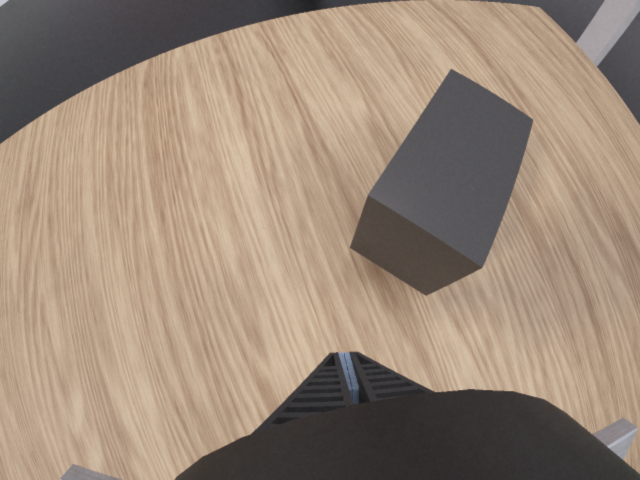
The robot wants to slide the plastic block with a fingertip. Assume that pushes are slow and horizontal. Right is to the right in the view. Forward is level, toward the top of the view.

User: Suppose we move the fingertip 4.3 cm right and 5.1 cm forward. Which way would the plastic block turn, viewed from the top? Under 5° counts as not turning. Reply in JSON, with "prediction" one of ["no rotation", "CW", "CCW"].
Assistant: {"prediction": "no rotation"}

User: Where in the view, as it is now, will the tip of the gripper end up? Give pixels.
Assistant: (445, 232)

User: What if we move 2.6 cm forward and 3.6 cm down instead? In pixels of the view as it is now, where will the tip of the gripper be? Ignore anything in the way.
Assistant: (336, 306)

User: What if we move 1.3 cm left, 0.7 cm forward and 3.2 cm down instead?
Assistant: (309, 345)
